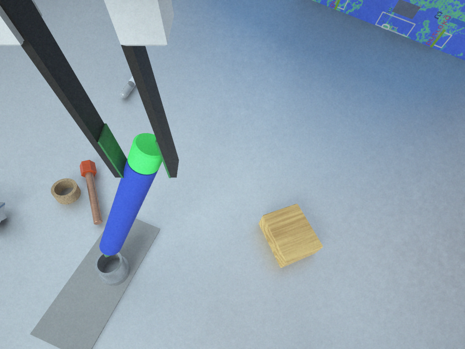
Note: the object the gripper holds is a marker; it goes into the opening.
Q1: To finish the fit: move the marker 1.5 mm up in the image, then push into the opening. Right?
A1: No. That move goes the wrong way. Tilt the marker's top 19° left and 5° down in the image, pivoting on its lower end. Shift the marker 1.5 mm down in the image. Then guide it straight in.
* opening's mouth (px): [108, 262]
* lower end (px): [106, 256]
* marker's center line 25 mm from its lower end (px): [111, 245]
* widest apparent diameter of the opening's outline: 24 px
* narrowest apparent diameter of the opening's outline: 19 px
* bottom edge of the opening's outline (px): [105, 272]
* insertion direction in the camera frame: [-0.15, 0.57, 0.81]
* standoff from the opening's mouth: 10.4 mm
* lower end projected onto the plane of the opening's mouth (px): [109, 260]
